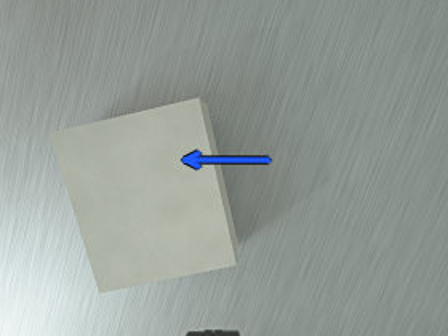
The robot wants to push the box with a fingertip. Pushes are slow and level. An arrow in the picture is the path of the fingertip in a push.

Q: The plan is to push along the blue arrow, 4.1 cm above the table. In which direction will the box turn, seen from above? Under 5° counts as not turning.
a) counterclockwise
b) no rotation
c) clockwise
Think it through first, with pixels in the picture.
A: The push goes from [268, 160] to [185, 159].
In the picture, it goes mostly left.
The center of mass is at [155, 195].
The push's line passes above the center of mass.
Pushing left, above the center of mass, turns it counterclockwise.
Answer: a
